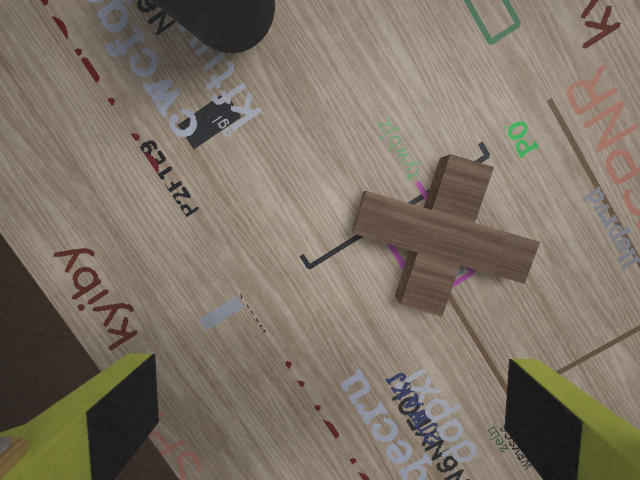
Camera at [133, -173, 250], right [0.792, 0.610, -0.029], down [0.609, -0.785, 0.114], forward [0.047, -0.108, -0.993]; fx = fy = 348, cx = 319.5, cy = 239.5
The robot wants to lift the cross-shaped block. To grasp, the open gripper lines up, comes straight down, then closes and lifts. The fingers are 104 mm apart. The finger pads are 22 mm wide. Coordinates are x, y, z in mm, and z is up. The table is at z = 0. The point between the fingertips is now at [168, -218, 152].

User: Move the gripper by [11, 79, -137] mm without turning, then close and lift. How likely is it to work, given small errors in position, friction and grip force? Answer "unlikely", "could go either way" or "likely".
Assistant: likely

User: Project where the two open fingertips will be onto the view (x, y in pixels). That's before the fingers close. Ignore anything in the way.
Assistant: [337, 201] and [494, 202]

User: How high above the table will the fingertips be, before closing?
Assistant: 15 mm
